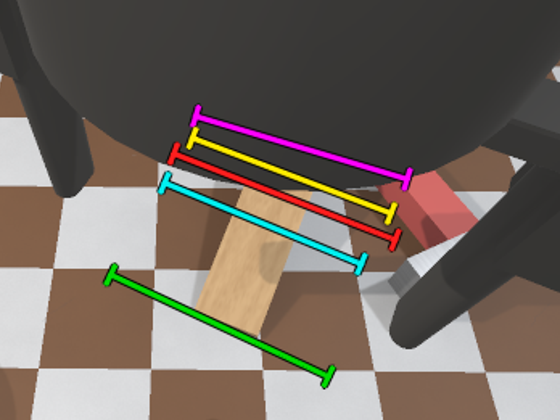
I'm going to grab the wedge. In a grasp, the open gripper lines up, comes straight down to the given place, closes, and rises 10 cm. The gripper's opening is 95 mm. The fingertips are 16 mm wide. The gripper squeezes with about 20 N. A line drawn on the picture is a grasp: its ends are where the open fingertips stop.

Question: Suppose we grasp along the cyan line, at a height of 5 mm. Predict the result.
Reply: It's held firmly, and lifts cleanly.
